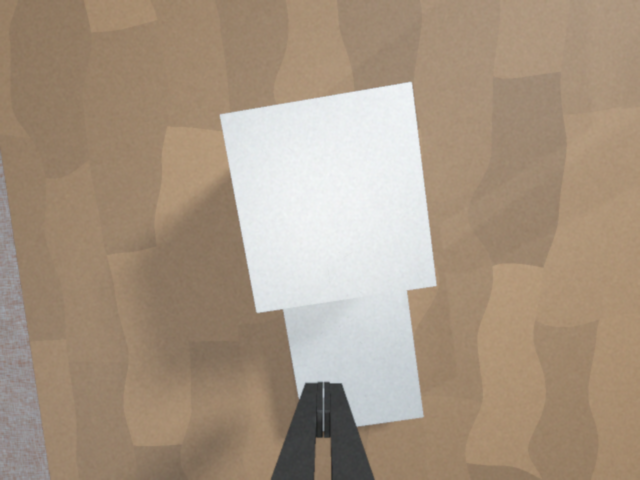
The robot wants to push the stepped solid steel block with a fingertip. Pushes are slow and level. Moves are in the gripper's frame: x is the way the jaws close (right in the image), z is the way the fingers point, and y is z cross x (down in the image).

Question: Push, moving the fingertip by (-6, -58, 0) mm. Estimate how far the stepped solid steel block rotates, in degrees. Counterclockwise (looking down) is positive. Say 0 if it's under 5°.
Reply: -11

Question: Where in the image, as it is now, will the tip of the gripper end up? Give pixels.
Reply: (306, 231)

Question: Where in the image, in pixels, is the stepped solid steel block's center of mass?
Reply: (335, 239)

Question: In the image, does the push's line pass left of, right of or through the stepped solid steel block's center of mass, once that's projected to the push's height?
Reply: Left of it
